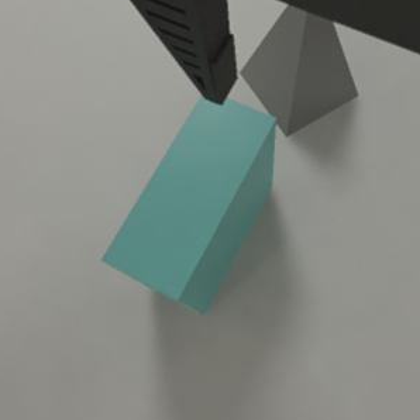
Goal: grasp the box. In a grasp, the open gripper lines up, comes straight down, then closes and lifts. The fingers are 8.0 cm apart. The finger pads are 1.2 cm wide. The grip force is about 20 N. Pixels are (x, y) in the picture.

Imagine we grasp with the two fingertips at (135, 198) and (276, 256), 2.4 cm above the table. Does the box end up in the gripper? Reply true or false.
true
